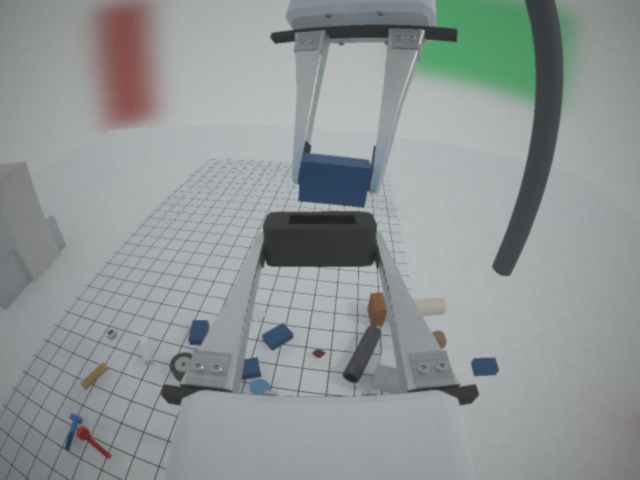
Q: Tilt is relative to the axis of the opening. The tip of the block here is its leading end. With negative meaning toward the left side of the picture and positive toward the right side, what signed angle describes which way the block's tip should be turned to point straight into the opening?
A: +5.9°
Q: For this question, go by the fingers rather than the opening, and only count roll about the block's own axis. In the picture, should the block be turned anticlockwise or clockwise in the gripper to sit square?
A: clockwise
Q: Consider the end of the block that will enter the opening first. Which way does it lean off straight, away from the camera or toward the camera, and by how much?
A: Away from the camera, 11.1°
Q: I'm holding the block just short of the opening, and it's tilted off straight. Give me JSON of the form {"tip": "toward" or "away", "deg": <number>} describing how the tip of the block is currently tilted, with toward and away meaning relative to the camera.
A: {"tip": "away", "deg": 11.1}
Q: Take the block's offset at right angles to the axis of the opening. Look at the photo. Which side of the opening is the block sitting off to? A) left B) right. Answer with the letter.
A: B
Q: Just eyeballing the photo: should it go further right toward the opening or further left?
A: It should go further left.
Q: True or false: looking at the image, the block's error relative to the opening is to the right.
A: True
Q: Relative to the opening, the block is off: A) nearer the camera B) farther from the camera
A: B
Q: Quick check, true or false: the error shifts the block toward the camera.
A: False
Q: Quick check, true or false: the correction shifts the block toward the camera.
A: True
